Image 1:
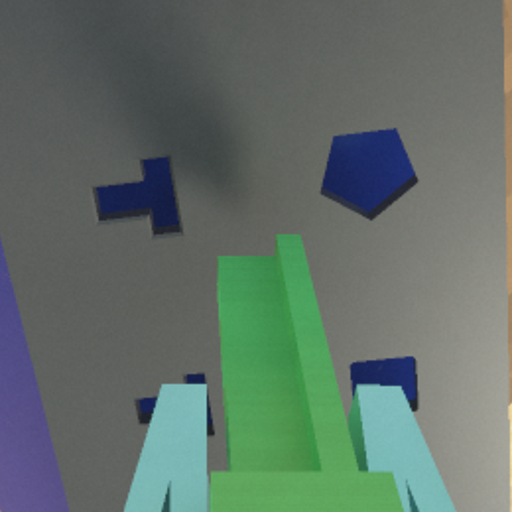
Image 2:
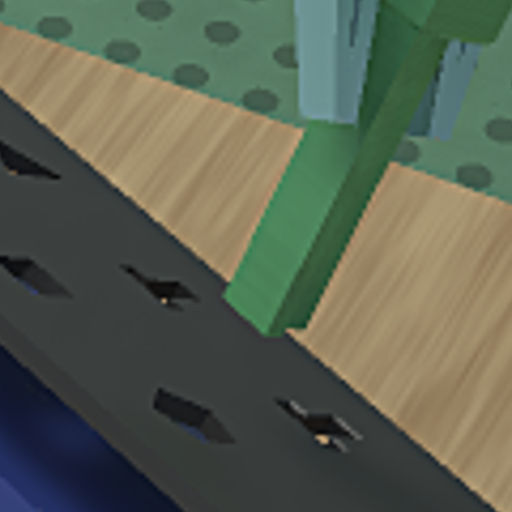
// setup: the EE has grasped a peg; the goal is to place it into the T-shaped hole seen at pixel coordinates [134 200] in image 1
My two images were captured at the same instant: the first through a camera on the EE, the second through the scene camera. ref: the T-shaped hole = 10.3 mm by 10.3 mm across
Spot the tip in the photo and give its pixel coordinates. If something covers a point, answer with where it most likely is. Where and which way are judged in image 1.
[257, 270]
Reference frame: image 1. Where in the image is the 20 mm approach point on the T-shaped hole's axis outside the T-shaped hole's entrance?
[114, 266]
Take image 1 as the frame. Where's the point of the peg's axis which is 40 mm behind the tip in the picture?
[289, 494]
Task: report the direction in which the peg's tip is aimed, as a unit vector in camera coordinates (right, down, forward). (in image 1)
[-0.02, -0.45, 0.89]
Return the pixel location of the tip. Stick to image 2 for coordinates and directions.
[269, 319]
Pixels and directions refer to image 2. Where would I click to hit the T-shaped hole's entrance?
[325, 425]
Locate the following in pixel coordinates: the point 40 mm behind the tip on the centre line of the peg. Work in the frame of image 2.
[406, 48]
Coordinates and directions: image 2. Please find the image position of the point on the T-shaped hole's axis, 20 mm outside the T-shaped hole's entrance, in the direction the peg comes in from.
[401, 299]
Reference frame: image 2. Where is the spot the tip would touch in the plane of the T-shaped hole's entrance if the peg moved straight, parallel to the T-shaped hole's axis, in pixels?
[226, 392]
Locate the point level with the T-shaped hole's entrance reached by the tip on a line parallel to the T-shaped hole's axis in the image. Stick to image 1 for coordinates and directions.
[257, 233]
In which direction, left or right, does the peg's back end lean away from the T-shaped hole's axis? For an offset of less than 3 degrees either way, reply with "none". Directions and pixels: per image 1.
Right
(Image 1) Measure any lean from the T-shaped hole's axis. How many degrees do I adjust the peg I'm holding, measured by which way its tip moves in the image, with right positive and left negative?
4°
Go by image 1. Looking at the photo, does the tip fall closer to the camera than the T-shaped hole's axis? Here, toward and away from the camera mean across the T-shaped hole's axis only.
No
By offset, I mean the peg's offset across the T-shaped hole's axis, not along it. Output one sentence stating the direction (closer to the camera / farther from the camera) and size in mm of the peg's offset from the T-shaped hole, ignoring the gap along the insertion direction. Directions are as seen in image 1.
The peg is 2.0 mm farther from the camera.
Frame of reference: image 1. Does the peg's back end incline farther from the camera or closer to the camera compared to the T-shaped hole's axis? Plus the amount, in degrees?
Farther, 1 degree
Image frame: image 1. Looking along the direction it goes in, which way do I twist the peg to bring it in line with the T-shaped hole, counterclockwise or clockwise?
Twist it 9° counterclockwise.
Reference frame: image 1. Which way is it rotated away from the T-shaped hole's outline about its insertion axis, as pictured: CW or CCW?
CW
